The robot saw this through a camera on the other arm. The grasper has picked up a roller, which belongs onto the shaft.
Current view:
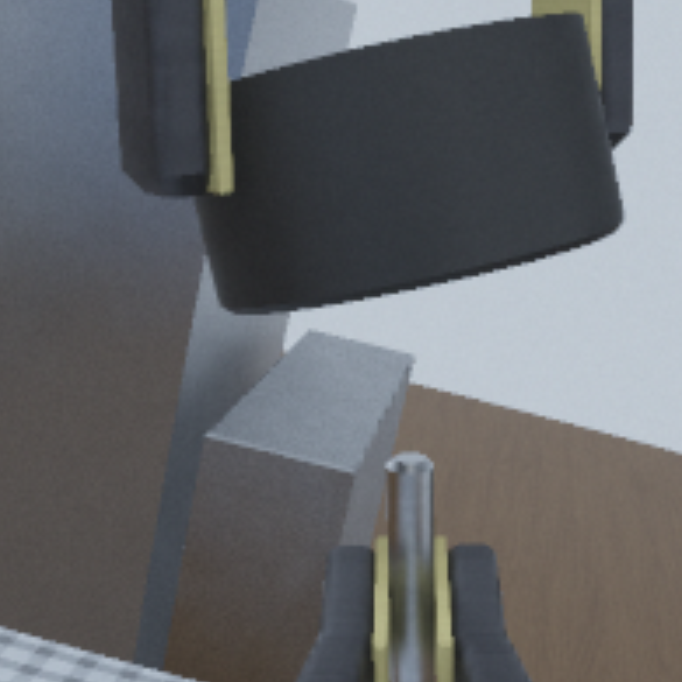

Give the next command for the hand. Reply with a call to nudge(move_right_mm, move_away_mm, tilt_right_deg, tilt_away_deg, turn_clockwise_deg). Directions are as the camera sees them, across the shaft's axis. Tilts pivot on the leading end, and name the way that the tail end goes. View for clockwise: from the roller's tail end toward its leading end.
nudge(-1.5, -1.3, 11, -6, 0)
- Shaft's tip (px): (410, 457)
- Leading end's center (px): (423, 264)
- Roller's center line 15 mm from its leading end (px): (387, 106)
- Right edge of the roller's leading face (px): (623, 224)
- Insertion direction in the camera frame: [0.02, 0.91, 0.42]
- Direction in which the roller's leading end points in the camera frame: [0.22, 0.92, 0.31]
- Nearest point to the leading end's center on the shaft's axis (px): (406, 267)
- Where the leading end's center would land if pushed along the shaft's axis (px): (425, 453)
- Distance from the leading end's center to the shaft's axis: 2 mm
